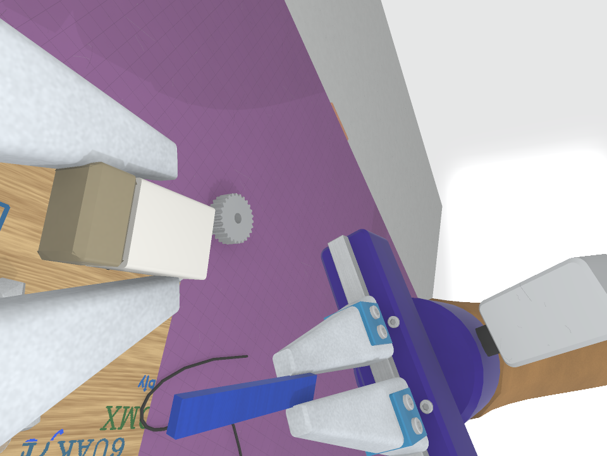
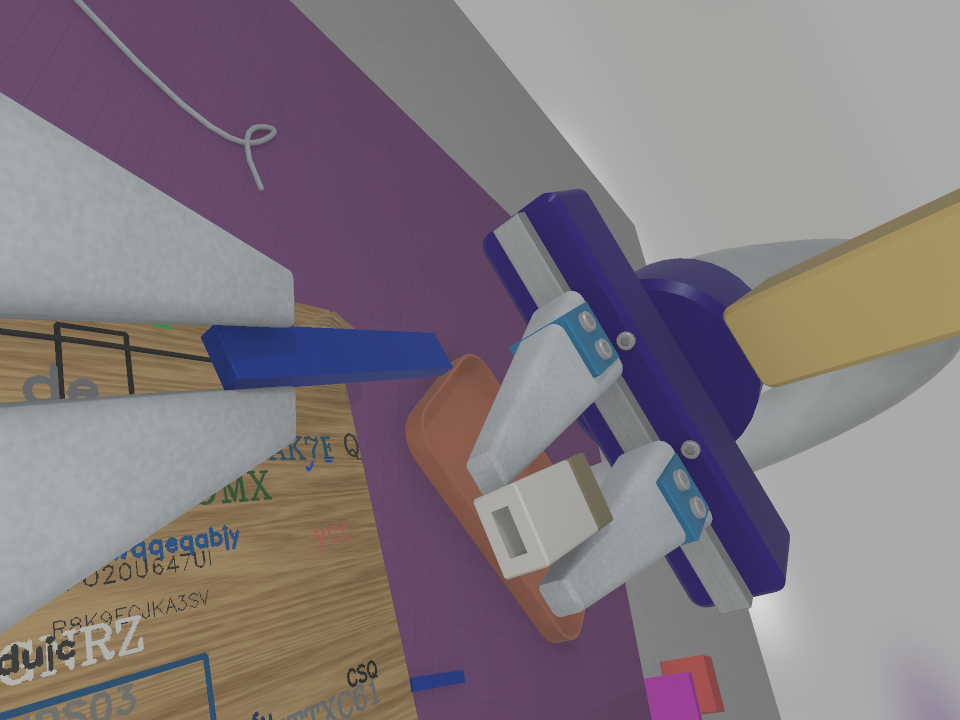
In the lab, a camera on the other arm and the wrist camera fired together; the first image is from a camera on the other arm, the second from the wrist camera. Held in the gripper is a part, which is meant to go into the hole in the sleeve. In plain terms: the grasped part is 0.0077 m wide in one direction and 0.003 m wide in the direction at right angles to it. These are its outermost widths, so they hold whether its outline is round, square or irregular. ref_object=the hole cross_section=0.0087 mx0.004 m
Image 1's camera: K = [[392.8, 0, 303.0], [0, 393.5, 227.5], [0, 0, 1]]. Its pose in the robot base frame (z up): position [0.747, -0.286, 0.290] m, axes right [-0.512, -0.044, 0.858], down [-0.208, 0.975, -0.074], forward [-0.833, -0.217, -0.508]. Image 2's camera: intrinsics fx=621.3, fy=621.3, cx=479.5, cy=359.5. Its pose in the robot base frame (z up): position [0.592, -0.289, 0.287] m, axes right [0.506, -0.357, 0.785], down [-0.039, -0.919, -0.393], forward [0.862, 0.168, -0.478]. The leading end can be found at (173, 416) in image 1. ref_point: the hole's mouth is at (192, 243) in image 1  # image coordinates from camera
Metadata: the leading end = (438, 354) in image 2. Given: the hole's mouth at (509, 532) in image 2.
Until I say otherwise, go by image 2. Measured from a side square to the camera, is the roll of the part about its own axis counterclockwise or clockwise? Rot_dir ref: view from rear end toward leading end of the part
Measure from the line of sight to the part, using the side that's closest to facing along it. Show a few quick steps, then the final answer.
Across its leading end, its midline runs from (428, 337) to (448, 371)
Square to the camera, that would run from (438, 333) to (438, 374)
So it's rolled about 32° counterclockwise
Answer: Counterclockwise

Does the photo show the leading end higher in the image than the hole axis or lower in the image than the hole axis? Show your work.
Leading end at (438, 354), hole at (509, 532)
Gap along the axis ≈ 0.4 mm
Pushed straight in, it lands at (439, 354)
Its miss has a component of 190.5 px up in the image
Scale that way ≈ 5.53 px/mm
Offset = 190.5 / 5.53 = 34.4 mm
Answer: Higher

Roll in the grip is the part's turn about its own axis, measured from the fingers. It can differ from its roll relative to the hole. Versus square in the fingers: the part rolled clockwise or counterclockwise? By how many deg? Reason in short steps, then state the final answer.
Across its leading end, its midline runs from (428, 337) to (448, 371)
Square in the fingers, that would run from (438, 333) to (438, 374)
So it's rolled about 32° counterclockwise
Answer: Counterclockwise, 32 deg

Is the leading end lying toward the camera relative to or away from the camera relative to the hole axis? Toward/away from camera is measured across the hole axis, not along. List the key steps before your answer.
Image 2: leading end at (438, 354), hole at (509, 532)
Image 1: leading end at (173, 416), hole at (192, 243)
Let g be the gap along the axis, d the offset away from image 2's camera, and s the offset downward in image 2
s ≈ -34.4 mm
In image 2 it looks -3.9 mm out along the axis: 0.61 g + 0.77 d + 0.19 s = -3.9
In image 1 it looks 6.0 mm out along the axis: 0.68 g - 0.7 d - 0.23 s = 6.0
Solving: g = 0.4 mm, d = 3.1 mm
Answer: Away

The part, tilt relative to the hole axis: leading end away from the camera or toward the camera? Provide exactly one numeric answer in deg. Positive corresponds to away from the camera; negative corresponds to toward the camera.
9

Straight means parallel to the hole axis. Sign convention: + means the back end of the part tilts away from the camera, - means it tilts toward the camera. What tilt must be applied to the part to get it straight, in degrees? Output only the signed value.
+9

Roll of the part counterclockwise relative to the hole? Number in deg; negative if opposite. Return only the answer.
6
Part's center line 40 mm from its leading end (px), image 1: (292, 390)
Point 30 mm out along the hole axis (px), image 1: (264, 262)
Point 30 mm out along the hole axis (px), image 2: (392, 597)
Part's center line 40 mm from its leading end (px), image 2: (278, 356)
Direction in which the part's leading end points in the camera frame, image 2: [0.46, -0.02, 0.89]
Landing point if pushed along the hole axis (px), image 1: (172, 417)
